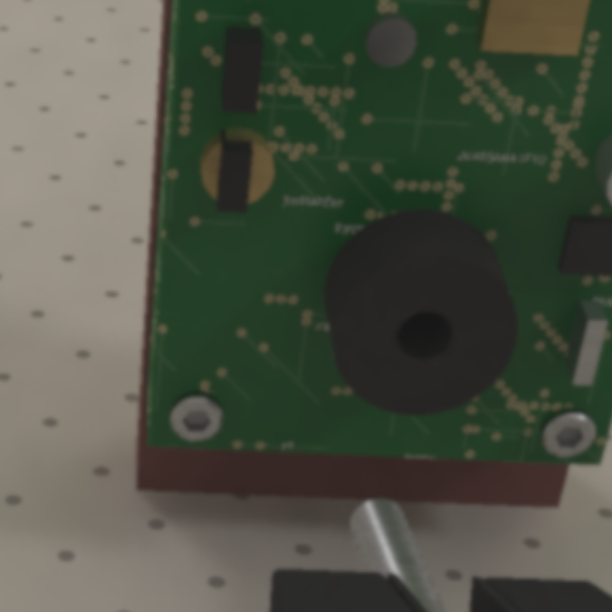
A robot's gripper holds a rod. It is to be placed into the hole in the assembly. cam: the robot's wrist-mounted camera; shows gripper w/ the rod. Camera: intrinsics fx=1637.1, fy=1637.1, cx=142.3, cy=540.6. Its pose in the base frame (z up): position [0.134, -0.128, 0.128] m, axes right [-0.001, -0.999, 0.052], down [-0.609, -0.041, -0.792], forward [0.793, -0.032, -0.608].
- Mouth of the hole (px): (425, 338)
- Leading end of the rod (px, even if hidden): (375, 519)
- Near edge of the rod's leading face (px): (371, 501)
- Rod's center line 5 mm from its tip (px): (387, 548)
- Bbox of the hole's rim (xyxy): [397, 314, 452, 361]
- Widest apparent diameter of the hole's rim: 56 px
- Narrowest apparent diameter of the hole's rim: 47 px
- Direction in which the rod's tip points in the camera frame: [-0.10, -0.55, 0.83]
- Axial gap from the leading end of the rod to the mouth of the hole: 31.5 mm
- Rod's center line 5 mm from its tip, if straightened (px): (381, 551)
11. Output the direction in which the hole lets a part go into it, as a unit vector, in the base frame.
[1.00, 0.00, 0.00]
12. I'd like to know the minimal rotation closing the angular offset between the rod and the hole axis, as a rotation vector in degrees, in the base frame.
[0, -4, -5]
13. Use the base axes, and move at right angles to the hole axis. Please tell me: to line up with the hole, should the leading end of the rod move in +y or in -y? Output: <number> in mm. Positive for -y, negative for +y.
8.8
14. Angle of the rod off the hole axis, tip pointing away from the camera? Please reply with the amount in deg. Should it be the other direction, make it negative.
2
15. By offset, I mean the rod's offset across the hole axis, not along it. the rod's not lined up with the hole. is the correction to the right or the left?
to the right
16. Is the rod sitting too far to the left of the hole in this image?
Yes
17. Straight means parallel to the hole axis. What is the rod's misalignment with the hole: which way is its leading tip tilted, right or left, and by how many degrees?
Left, 6 degrees
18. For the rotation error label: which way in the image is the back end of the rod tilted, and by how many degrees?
Right, 6°
